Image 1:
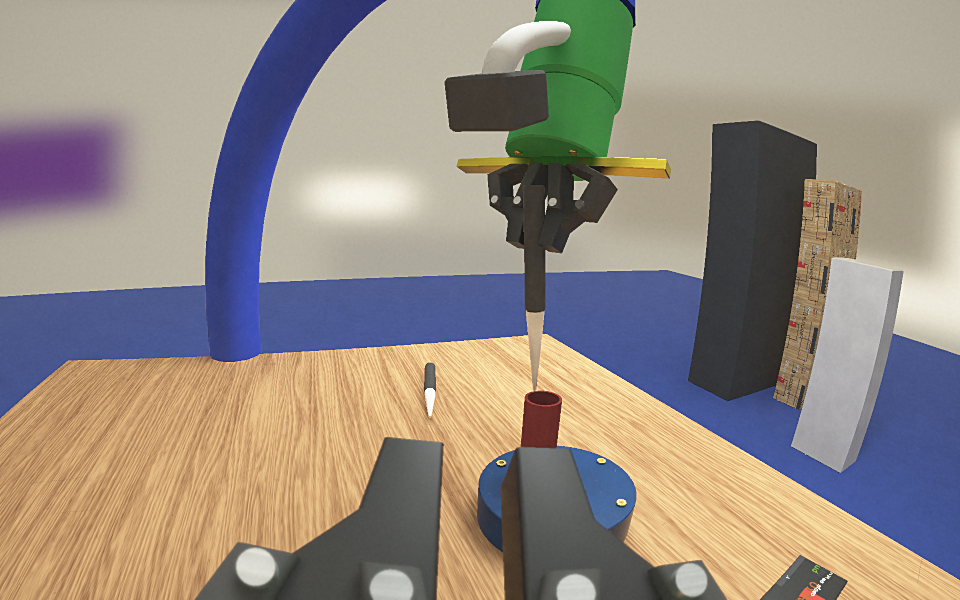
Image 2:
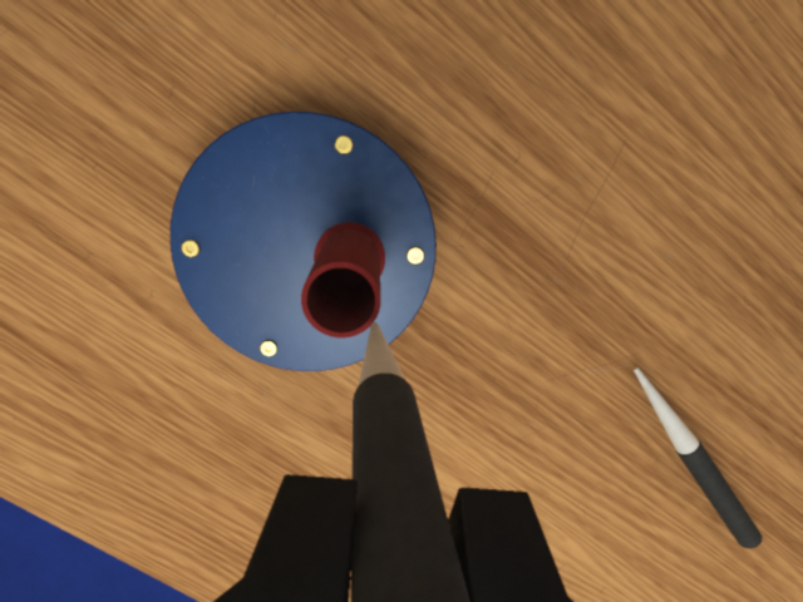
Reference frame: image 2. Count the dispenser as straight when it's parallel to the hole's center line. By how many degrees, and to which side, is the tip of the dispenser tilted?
2° to the left

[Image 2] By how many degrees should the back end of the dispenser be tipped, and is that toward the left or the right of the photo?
2°, toward the left.

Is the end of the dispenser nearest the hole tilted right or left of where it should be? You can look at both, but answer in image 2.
left

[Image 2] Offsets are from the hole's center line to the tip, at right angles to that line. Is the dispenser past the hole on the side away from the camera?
Yes

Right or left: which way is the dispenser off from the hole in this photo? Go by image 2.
It's off to the right.

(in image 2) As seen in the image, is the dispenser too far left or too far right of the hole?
Too far right

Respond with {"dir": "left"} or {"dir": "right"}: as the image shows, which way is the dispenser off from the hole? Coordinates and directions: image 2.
{"dir": "right"}

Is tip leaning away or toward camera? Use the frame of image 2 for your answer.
away

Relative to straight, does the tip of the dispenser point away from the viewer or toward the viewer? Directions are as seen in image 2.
away

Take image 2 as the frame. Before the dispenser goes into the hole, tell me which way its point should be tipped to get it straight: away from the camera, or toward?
Toward
